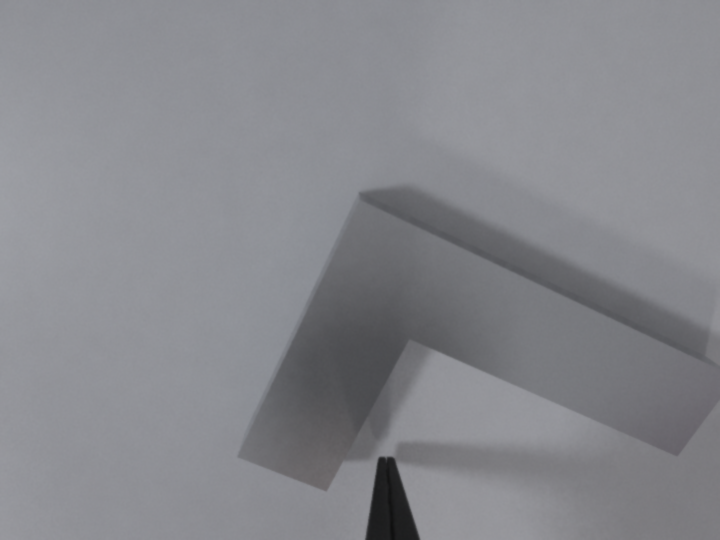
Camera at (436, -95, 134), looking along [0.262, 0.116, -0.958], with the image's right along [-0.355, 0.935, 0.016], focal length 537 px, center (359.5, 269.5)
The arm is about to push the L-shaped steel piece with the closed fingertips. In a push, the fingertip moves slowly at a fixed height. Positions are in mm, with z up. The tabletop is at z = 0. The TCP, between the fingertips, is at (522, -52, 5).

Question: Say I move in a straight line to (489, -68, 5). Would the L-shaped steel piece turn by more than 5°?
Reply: Yes.
